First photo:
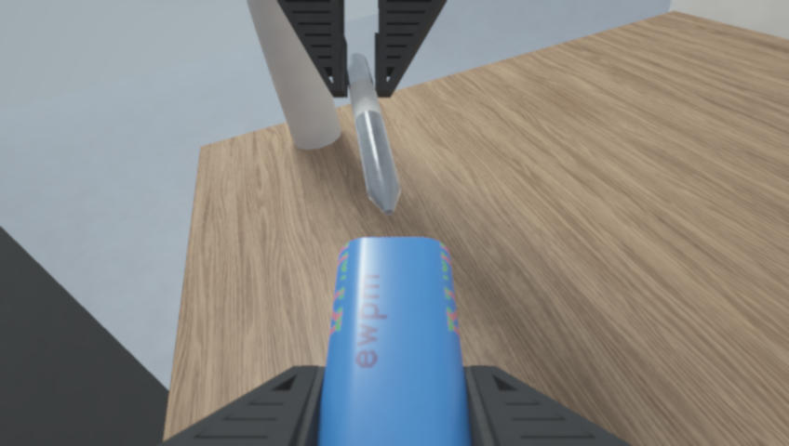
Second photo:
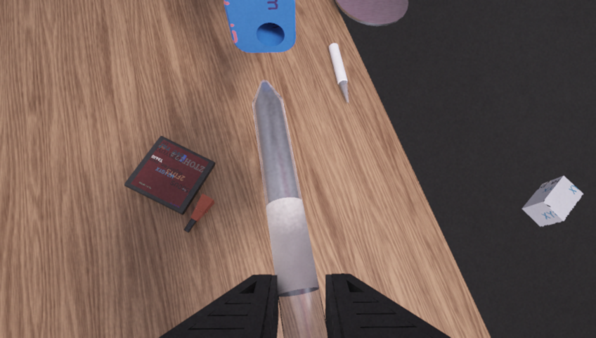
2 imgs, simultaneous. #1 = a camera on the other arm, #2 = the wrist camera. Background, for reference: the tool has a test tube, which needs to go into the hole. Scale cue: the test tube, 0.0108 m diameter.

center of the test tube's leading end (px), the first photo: (389, 212)
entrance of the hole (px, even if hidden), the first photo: (382, 285)
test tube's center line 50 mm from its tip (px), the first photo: (368, 120)
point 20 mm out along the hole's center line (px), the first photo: (384, 228)
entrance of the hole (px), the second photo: (270, 34)
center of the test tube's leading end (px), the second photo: (264, 82)
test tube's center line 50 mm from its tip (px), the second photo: (285, 211)
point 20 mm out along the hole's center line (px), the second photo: (268, 71)
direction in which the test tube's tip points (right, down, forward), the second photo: [-0.17, -0.87, 0.47]
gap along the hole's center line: 0.026 m
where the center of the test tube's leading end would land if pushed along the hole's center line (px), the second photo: (266, 33)
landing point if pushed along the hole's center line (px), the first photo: (388, 284)

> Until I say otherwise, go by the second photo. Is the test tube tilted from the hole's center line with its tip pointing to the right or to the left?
left

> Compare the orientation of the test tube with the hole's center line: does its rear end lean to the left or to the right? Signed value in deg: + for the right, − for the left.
9

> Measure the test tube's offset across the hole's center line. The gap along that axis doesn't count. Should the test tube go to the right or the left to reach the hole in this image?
The right

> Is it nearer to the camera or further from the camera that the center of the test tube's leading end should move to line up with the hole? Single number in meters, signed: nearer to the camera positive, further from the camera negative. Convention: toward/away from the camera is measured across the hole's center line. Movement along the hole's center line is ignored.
0.000

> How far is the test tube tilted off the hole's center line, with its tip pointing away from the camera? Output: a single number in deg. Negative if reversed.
2
